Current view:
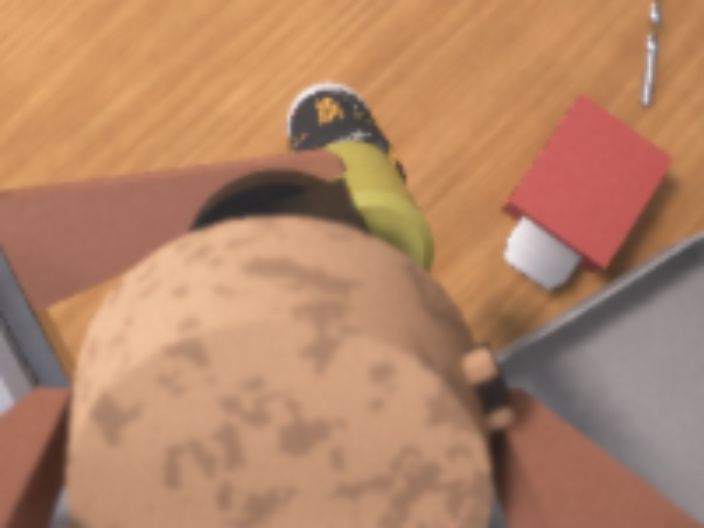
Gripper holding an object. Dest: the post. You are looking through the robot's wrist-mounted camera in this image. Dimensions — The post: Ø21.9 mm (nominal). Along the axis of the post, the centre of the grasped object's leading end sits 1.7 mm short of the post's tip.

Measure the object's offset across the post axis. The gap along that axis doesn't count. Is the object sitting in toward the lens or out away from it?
in
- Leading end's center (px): (279, 261)
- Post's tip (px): (370, 257)
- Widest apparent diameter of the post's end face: 109 px
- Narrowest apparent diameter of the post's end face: 101 px
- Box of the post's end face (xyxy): [316, 205, 424, 308]
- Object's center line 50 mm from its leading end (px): (279, 405)
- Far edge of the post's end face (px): (377, 307)
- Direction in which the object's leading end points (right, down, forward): [-0.01, -0.17, 0.99]
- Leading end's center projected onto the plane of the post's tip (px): (279, 258)
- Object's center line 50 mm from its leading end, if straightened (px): (279, 405)
